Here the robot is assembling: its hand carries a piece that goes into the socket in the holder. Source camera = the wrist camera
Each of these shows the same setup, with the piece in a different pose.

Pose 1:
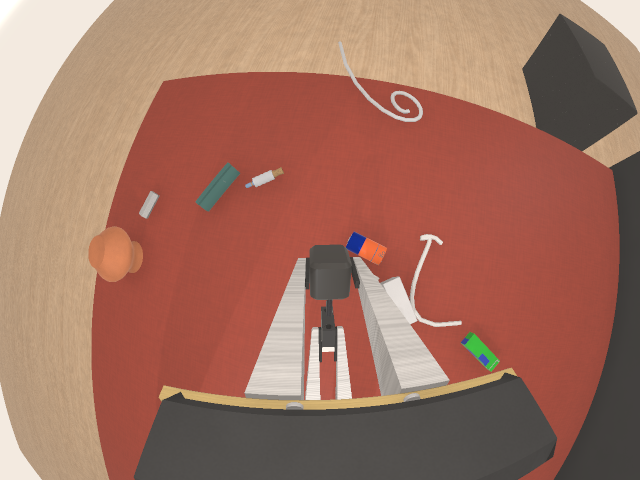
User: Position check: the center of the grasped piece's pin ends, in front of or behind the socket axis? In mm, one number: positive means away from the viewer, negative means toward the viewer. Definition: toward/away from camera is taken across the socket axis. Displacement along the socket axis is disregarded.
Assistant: 0
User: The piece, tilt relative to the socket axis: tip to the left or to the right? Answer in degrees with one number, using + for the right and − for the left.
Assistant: 0

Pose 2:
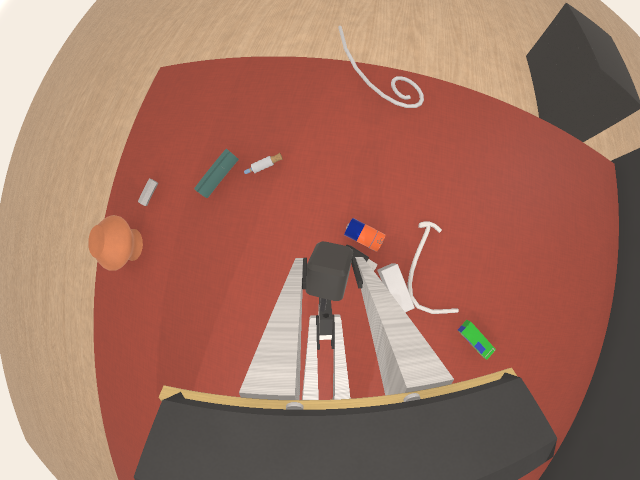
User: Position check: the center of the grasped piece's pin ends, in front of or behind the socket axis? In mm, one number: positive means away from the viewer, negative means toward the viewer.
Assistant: 0
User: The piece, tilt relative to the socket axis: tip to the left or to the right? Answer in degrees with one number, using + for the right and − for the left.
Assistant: -4

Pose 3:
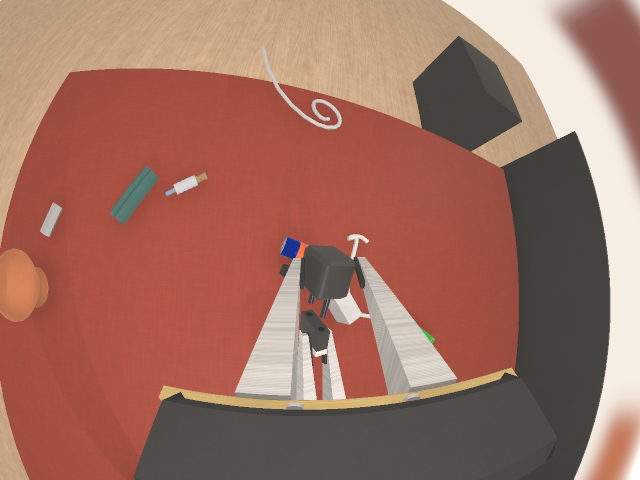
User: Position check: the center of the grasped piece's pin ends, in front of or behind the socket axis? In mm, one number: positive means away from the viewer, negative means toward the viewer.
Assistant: 0
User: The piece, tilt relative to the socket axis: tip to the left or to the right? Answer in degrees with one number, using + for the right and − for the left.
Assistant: -6

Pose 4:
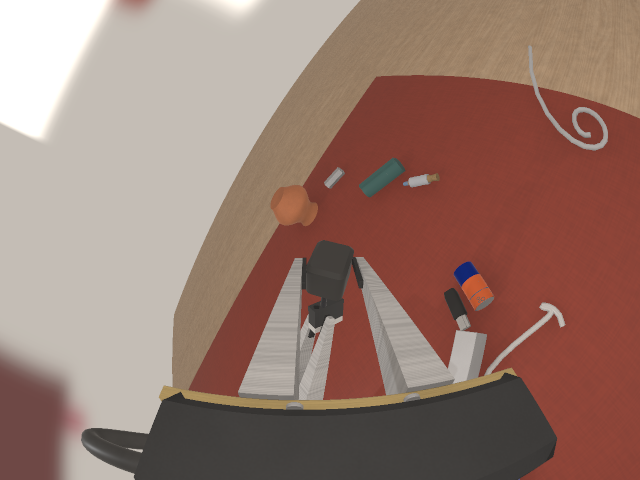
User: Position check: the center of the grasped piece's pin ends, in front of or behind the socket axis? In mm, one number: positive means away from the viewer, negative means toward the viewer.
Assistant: -2
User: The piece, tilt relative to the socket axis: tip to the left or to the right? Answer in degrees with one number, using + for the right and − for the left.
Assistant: -3

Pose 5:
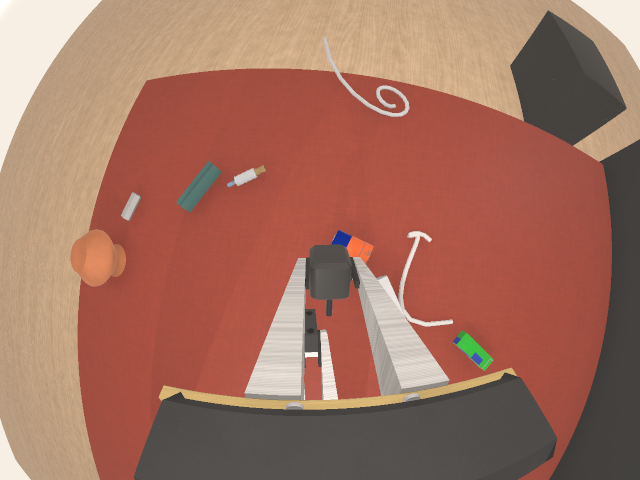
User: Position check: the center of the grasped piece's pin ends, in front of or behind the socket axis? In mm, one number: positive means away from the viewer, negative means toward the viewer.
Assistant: 11
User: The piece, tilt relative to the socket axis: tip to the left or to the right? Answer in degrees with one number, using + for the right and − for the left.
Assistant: 0

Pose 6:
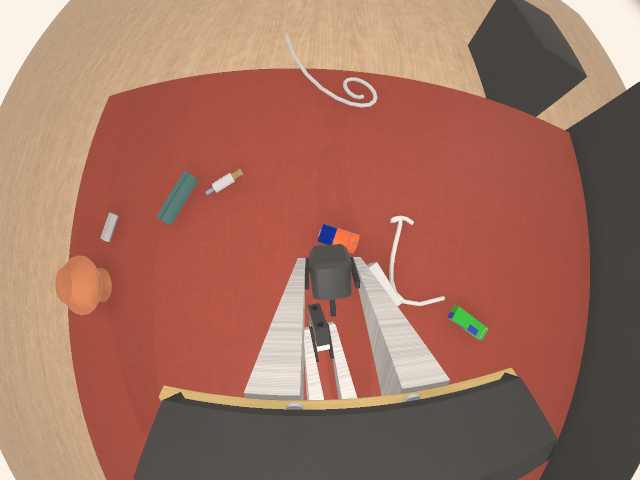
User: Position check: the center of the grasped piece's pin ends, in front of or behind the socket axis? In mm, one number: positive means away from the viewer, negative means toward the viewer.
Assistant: 4
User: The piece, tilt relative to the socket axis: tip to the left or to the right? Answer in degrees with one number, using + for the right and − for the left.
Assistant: 0

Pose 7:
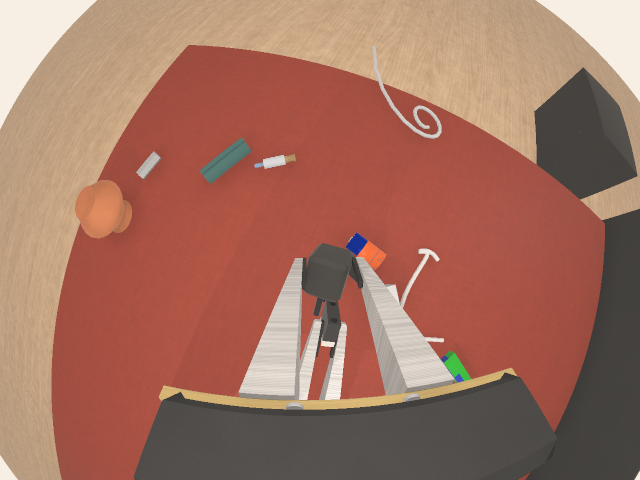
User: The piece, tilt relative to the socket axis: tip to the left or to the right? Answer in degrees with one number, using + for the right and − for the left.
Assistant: 1

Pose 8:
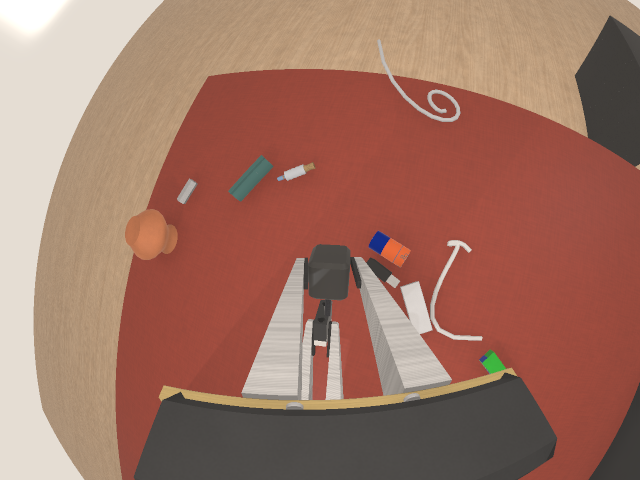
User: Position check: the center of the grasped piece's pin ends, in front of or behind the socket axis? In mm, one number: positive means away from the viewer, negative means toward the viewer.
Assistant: 0
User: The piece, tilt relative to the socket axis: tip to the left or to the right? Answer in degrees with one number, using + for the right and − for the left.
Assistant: 0
